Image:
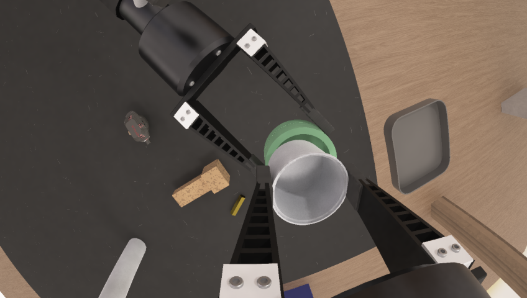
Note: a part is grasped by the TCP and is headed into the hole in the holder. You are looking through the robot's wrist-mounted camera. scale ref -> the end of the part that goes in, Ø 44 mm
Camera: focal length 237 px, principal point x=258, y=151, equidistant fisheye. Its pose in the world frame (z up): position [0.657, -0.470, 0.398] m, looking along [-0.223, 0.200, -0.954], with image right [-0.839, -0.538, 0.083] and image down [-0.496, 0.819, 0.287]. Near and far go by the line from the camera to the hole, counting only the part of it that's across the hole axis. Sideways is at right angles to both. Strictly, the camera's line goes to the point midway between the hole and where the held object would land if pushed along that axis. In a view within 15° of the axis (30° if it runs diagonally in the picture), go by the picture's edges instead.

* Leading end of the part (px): x=296, y=167
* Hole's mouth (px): x=302, y=163
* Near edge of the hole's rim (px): x=290, y=136
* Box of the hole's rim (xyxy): [272, 134, 330, 189]
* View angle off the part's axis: 29 degrees
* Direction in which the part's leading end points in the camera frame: [-0.12, -0.34, 0.93]
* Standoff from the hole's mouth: 11.4 mm
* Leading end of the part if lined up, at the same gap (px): x=304, y=168
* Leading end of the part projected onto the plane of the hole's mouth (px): x=293, y=161
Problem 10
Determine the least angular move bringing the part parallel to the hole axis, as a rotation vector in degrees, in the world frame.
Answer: [-3, 5, 0]
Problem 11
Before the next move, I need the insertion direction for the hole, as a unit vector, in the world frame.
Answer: [-0.02, -0.09, -1.00]
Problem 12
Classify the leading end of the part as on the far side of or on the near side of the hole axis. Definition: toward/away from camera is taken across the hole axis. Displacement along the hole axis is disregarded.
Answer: Near side
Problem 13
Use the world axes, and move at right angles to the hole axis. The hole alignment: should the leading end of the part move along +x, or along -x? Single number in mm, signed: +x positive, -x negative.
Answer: -6.2
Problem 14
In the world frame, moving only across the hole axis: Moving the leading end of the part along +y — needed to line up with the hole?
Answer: No
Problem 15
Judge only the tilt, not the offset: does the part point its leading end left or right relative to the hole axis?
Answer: Left
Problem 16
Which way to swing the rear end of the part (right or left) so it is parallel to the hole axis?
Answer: Left
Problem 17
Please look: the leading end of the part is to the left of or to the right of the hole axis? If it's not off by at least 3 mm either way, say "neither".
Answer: Left
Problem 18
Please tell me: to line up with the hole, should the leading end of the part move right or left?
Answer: Right
